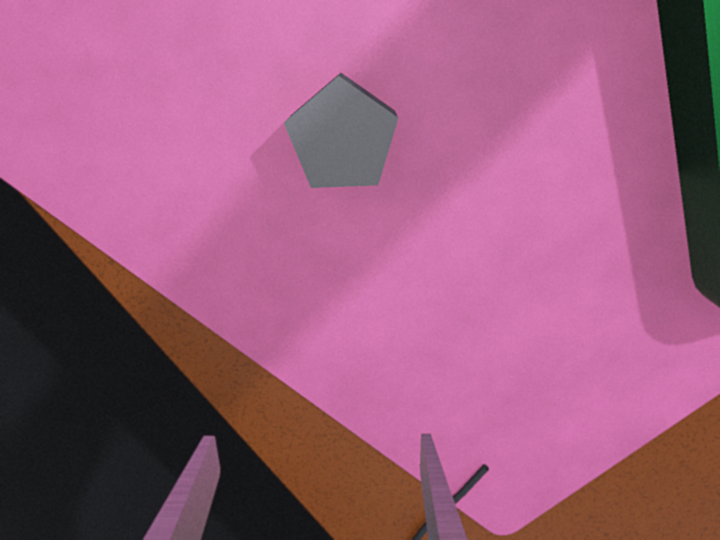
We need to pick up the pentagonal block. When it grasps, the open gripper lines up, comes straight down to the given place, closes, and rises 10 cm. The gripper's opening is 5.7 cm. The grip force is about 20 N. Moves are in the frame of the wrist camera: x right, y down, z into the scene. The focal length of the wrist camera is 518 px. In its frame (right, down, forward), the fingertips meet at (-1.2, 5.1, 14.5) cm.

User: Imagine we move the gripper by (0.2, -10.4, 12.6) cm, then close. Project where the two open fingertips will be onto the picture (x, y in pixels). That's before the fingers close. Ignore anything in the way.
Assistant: (287, 169) and (395, 168)

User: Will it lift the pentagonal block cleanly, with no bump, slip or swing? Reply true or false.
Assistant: true

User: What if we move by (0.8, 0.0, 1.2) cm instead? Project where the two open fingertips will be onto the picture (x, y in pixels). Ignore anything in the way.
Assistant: (254, 439) and (442, 437)

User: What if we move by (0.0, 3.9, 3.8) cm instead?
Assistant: (246, 525) and (407, 523)
